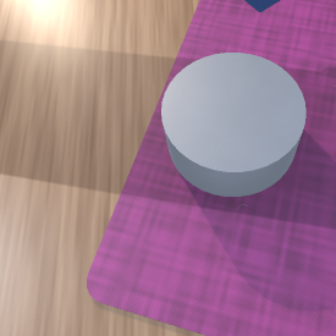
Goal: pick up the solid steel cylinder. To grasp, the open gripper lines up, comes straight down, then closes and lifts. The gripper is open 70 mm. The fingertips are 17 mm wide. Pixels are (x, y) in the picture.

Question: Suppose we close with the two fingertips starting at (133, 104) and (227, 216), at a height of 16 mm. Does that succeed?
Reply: No.
